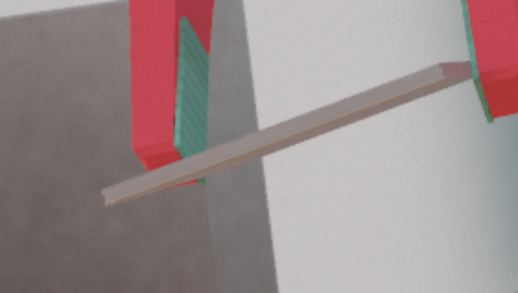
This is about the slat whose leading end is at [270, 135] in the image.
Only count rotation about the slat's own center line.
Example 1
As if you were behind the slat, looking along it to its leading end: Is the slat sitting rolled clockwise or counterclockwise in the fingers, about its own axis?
clockwise
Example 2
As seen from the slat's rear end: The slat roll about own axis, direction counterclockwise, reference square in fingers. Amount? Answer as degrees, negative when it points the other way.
-8.0
